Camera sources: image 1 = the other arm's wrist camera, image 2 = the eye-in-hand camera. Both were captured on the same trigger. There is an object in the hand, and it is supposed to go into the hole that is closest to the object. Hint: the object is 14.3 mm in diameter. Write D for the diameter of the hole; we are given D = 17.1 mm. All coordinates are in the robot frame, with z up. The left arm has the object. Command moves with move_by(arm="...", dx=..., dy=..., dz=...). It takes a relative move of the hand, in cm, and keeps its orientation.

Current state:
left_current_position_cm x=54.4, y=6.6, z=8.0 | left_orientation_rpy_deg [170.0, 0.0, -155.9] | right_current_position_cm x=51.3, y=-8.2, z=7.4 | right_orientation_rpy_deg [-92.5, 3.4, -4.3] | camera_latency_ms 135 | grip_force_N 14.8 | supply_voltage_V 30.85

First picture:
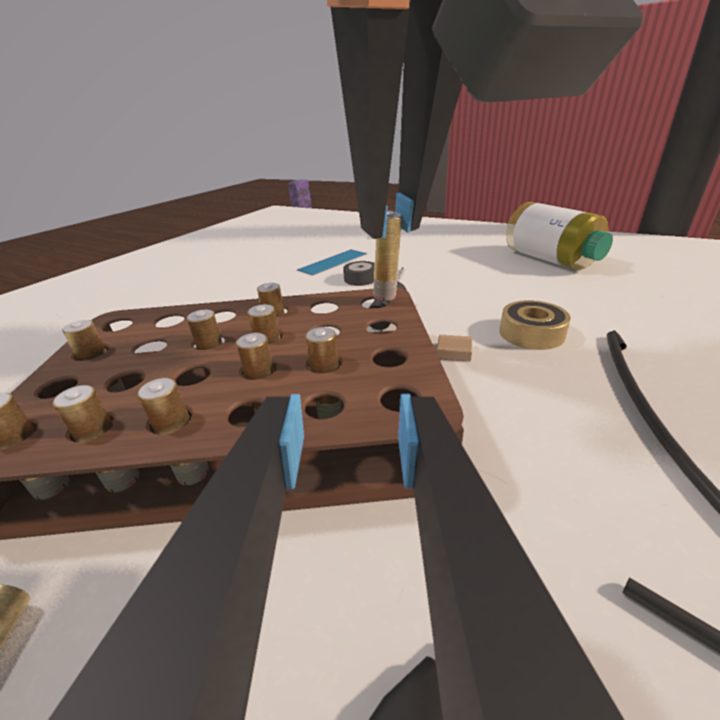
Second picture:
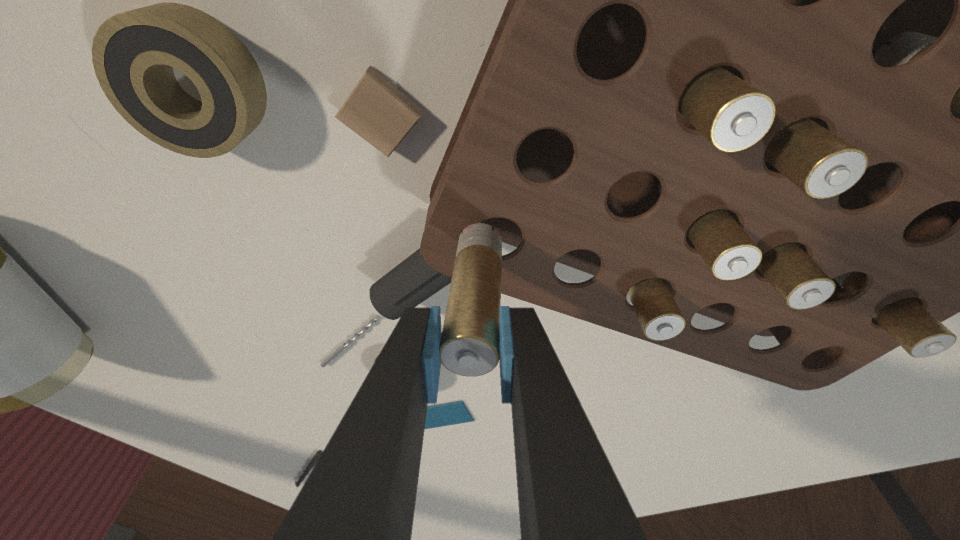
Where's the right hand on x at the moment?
51.3 cm
